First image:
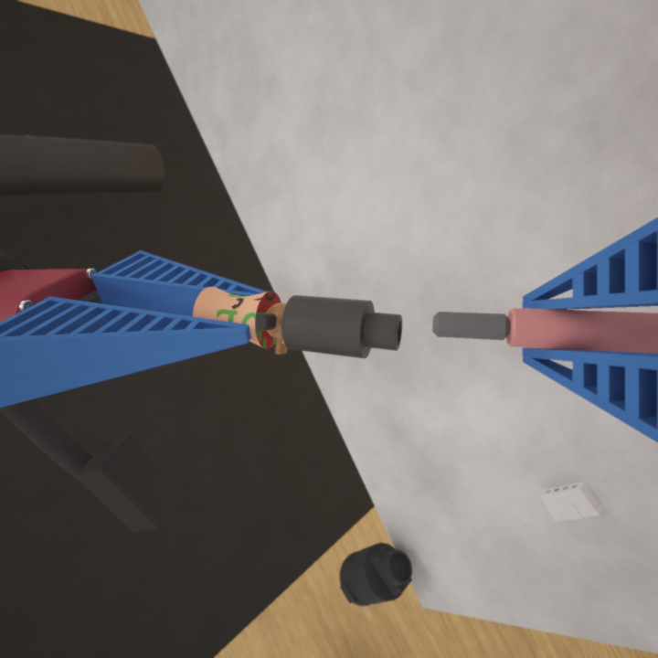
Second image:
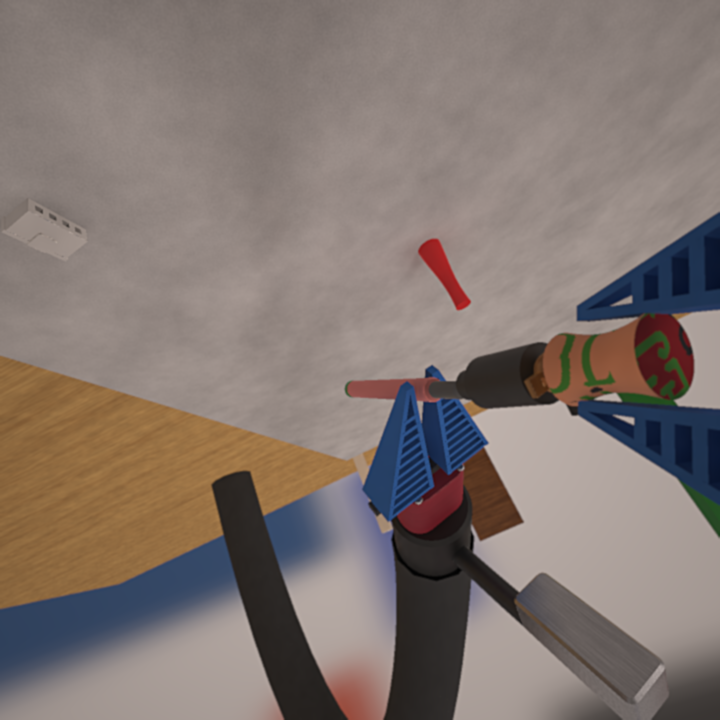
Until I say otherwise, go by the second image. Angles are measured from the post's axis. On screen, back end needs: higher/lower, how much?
Lower, 5°

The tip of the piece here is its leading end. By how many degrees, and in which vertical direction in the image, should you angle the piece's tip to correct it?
5° up

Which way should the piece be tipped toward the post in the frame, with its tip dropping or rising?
rising

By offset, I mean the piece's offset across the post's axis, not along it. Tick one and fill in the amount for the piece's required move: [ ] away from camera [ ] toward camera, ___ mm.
Away from camera, 5.2 mm

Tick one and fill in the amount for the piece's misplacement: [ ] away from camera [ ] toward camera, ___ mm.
Toward camera, 5.2 mm

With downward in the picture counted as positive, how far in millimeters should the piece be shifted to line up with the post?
+2.0 mm

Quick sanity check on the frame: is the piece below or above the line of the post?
Above
